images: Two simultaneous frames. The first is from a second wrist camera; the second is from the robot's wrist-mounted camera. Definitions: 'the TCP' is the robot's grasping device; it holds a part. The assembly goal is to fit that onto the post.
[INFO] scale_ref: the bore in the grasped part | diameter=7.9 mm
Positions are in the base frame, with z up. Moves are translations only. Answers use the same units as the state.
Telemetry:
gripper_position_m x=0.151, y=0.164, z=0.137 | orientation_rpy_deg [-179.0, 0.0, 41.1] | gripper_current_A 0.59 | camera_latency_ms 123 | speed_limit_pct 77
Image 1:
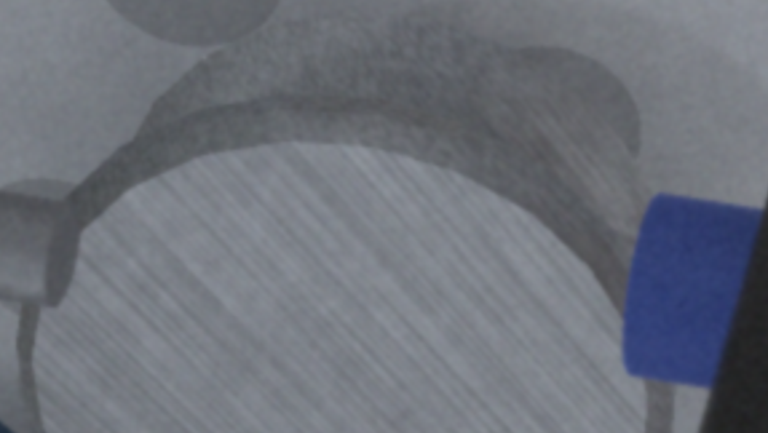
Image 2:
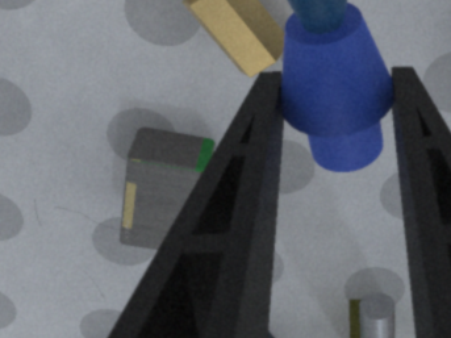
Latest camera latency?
123 ms
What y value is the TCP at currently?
0.164 m
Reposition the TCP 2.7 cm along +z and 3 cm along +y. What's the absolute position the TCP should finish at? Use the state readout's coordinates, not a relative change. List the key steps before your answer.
Now at x=0.151, y=0.164, z=0.137
Move by x=0.000, y=0.030, z=0.027
x: 0.151 + 0.000 = 0.151
y: 0.164 + 0.030 = 0.194
z: 0.137 + 0.027 = 0.164
So: x=0.151, y=0.194, z=0.164
